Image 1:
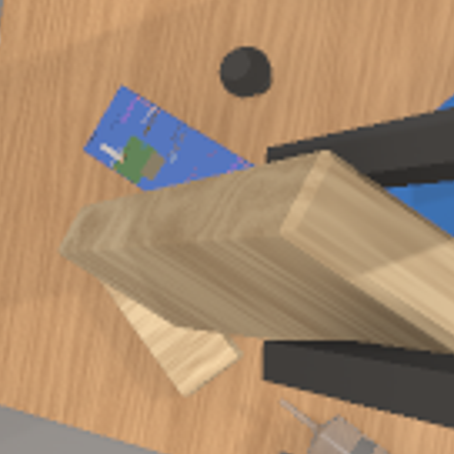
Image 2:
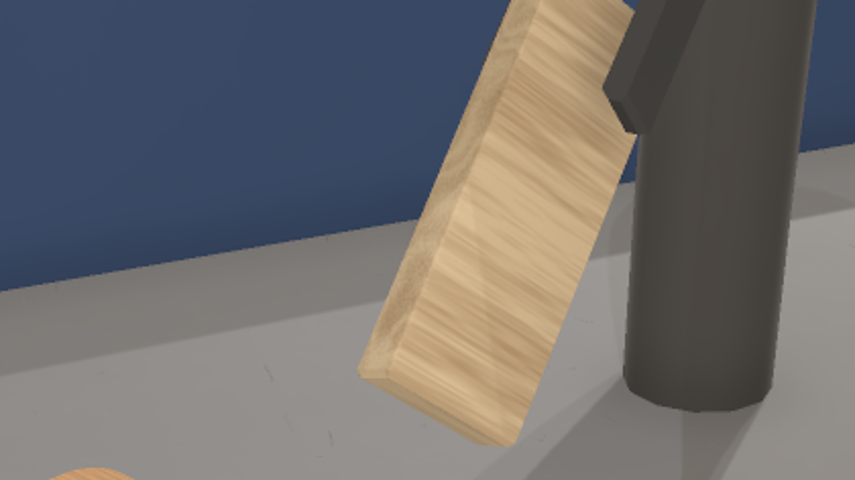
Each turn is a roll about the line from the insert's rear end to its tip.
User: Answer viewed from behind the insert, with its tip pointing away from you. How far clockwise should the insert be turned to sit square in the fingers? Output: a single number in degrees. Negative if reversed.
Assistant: -30

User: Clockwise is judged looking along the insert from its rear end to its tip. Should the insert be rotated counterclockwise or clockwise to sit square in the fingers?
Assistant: counterclockwise

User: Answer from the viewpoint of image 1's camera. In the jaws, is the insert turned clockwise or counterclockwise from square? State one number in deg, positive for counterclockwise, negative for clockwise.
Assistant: -30
